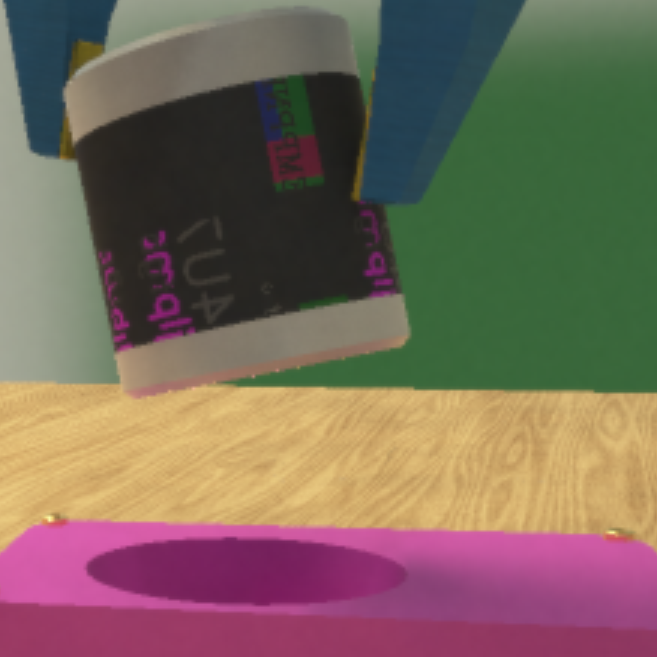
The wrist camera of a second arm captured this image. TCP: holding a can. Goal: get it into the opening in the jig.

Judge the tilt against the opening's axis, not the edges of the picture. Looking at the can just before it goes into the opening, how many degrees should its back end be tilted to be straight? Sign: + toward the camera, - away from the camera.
+5.3°

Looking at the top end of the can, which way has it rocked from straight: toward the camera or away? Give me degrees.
Away from the camera, 5.3°

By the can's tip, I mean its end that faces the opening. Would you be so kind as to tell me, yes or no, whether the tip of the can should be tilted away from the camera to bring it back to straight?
Yes

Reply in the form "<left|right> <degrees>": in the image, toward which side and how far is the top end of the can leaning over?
left 11.2

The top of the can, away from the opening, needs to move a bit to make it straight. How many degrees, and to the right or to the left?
11.2° to the right

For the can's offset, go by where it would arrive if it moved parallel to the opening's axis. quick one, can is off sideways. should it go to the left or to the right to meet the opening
to the left

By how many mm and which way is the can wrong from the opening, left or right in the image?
4.3 mm right
